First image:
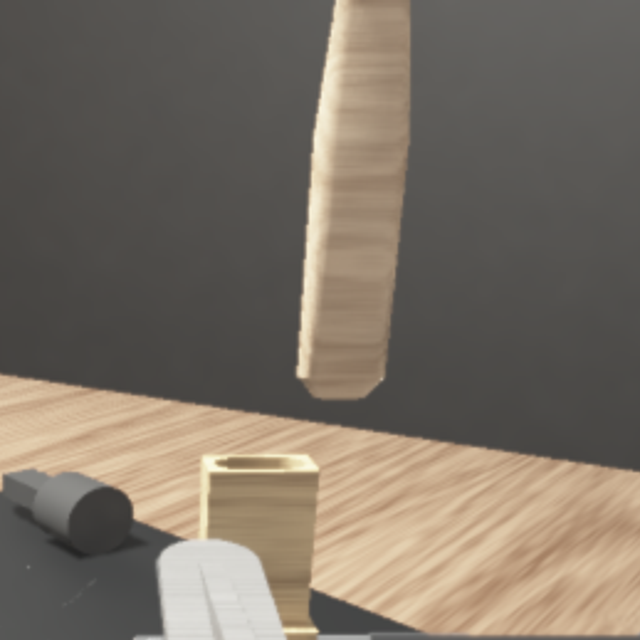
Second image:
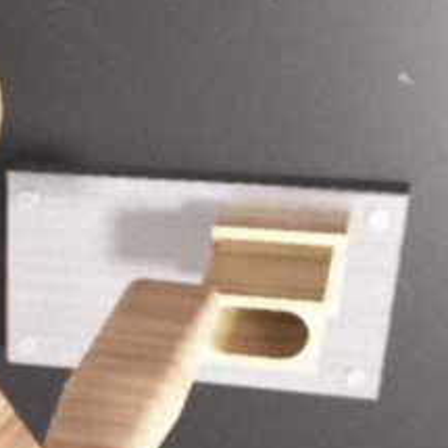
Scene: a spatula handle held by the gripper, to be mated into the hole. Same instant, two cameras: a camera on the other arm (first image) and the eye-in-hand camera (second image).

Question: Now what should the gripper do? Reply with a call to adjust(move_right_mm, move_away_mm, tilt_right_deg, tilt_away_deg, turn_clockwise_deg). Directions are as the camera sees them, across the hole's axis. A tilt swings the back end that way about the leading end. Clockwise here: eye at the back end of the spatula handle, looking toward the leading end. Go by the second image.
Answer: adjust(15.7, 8.2, 0, 0, -2)
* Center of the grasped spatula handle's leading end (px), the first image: x=339, y=396
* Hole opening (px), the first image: x=259, y=463
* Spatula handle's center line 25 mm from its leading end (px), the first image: x=350, y=262
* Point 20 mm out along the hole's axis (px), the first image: x=264, y=368
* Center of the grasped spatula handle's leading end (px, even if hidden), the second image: x=176, y=292
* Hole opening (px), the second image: x=255, y=332
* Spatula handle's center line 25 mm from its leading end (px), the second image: x=149, y=345
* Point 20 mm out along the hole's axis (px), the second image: x=242, y=374
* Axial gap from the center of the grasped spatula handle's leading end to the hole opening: 16.6 mm
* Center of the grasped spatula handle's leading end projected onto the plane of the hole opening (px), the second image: x=191, y=263
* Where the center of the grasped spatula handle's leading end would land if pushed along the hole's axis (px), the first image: x=332, y=478
